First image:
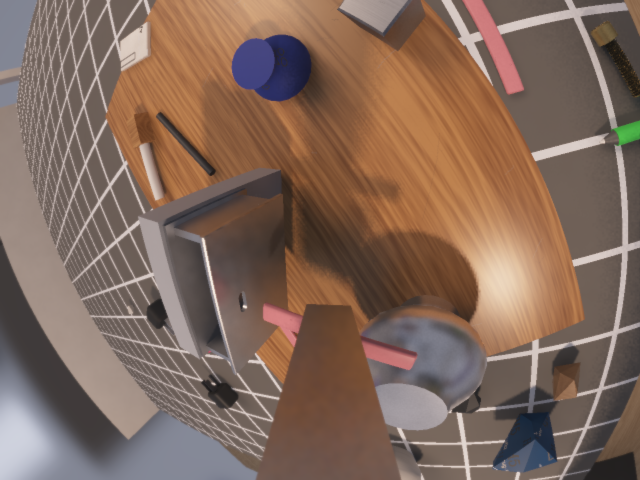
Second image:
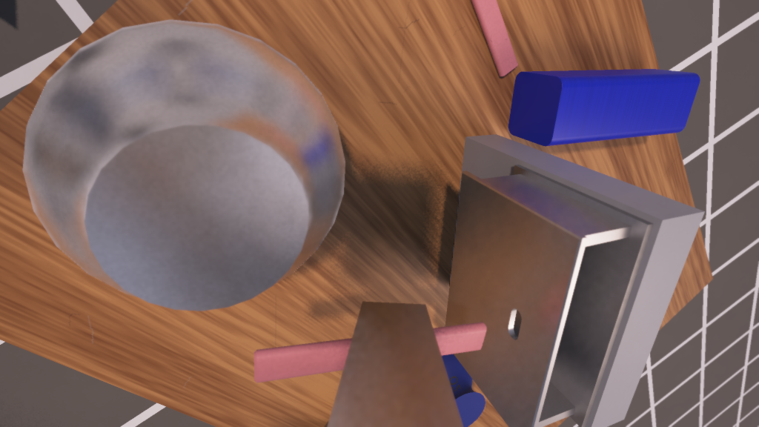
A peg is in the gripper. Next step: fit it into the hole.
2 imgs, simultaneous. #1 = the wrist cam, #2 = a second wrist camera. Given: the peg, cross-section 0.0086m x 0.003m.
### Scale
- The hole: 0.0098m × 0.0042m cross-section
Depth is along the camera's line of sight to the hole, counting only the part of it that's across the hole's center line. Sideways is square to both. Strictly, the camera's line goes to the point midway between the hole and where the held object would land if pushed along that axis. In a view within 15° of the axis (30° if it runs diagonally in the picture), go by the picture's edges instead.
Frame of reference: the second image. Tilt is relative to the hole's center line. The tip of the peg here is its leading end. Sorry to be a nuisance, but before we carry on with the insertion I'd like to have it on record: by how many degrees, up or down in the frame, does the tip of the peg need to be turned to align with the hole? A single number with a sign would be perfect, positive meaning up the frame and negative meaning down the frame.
+7°
